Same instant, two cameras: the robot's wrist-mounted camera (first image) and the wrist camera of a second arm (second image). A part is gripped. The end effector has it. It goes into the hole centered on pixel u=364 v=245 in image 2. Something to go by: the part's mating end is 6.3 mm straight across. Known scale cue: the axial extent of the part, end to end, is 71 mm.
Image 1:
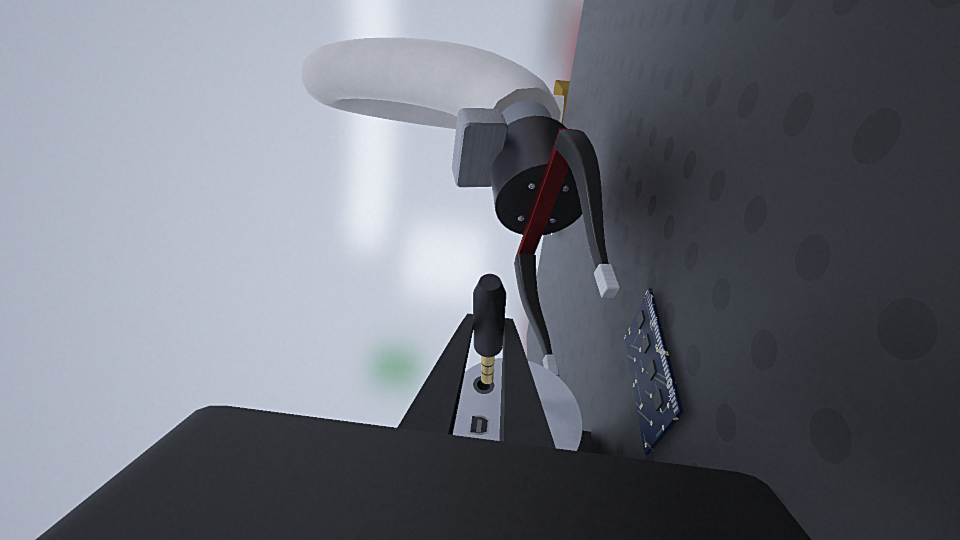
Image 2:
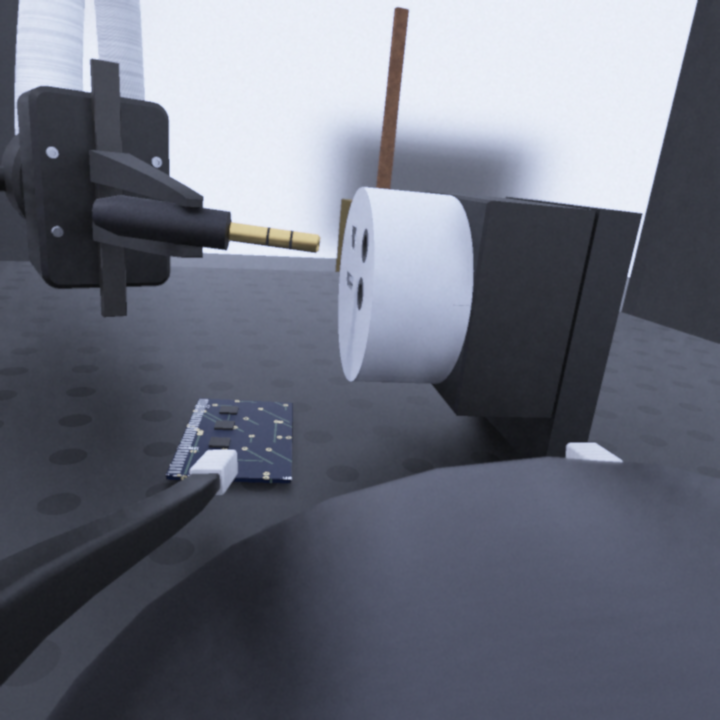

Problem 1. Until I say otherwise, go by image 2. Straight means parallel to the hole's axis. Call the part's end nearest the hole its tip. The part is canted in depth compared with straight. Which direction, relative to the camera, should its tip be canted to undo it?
Away from the camera

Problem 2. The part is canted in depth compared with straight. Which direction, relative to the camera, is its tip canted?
Toward the camera

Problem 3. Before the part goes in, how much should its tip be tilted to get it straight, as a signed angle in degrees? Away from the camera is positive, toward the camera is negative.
+6.2°

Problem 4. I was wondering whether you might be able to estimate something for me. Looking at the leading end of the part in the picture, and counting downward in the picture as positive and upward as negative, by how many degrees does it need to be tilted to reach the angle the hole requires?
-3.7°

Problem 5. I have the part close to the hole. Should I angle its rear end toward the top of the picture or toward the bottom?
Bottom

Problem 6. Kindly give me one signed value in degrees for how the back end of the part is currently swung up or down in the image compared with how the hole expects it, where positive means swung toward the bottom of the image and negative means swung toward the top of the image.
-3.7°

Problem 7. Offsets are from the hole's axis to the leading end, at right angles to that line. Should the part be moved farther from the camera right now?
No

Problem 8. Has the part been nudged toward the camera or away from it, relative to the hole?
Away from it

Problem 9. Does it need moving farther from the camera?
No.

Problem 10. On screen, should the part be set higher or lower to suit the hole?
higher

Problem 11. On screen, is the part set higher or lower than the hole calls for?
lower
